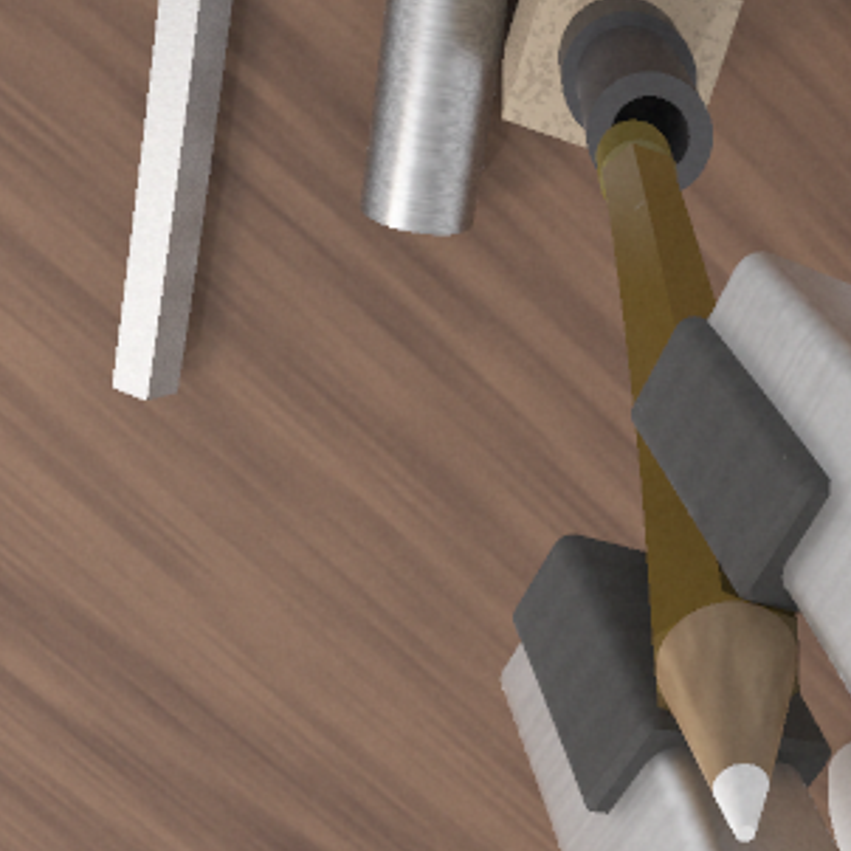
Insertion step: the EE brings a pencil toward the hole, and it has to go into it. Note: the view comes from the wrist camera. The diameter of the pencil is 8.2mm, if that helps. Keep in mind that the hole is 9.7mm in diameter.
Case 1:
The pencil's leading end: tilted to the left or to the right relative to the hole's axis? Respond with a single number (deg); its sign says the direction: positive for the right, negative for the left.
0.9
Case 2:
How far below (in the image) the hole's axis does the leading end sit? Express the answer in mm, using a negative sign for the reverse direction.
-1.1
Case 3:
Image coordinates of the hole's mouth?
(650, 136)
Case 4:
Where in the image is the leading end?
(633, 155)
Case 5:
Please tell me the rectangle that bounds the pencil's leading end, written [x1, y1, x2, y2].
[605, 127, 660, 183]
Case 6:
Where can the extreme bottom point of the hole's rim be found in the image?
(644, 175)
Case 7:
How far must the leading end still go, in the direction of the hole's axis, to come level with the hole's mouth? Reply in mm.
Can't tell exactly when looking along the axis: probably 10 to 28 mm. A side view would settle it.
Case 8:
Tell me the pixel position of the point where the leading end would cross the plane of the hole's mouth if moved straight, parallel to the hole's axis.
(623, 122)
